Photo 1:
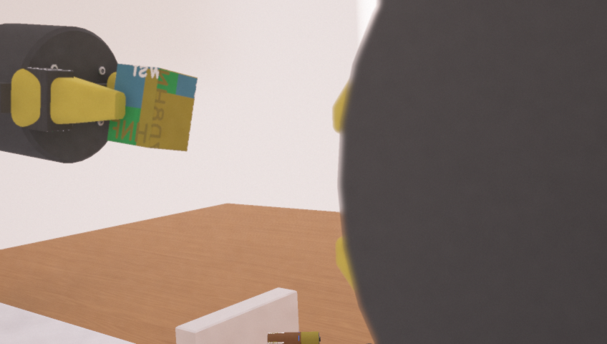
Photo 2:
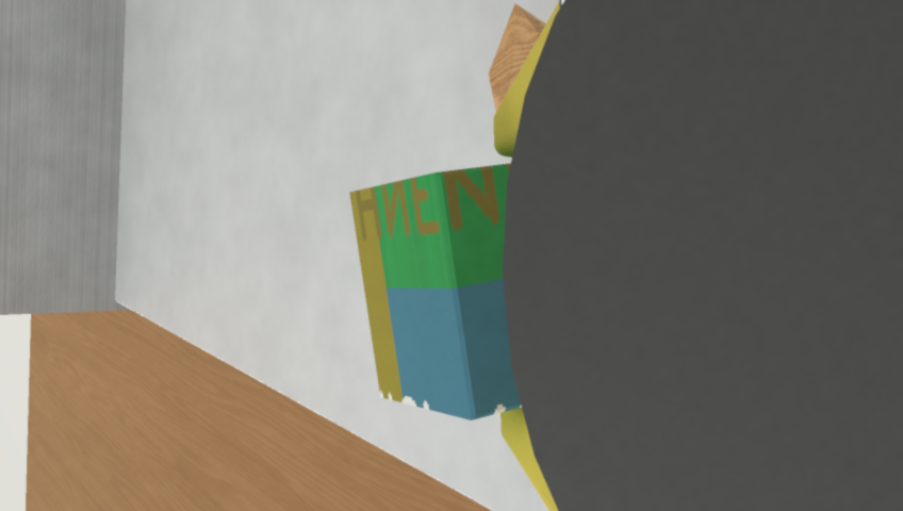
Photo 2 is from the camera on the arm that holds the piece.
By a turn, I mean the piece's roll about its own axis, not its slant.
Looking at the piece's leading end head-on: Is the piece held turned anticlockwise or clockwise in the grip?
Clockwise
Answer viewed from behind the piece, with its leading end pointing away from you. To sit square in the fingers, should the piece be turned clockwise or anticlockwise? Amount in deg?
Clockwise, 8.0°
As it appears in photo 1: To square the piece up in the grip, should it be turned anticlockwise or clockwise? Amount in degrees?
Anticlockwise, 8.0°
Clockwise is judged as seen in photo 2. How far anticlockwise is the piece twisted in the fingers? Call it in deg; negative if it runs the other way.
+8.0
